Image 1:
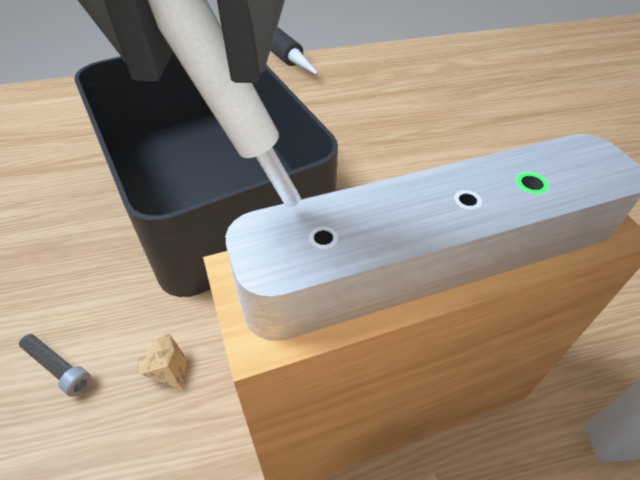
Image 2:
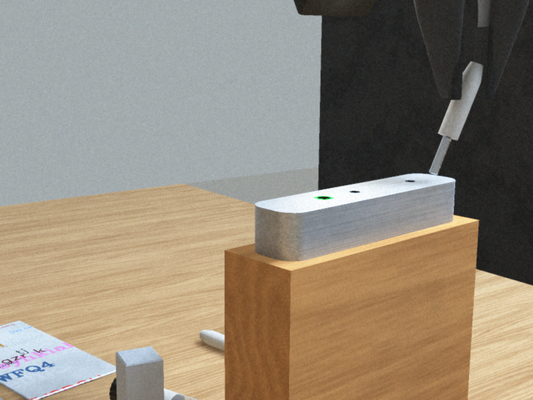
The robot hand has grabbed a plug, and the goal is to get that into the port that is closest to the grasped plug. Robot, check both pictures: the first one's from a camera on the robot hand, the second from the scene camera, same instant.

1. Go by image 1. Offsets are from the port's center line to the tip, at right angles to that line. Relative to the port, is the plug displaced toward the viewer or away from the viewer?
Away from the viewer
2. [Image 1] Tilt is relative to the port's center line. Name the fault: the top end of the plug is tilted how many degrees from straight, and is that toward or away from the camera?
2.3 degrees away from the camera
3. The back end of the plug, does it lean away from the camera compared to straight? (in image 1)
Yes
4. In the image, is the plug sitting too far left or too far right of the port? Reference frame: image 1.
Left
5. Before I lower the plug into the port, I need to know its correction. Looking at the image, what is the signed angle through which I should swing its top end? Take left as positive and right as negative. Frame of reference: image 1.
-21.8°
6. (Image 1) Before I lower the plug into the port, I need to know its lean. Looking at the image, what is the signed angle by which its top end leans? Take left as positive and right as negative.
21.8°
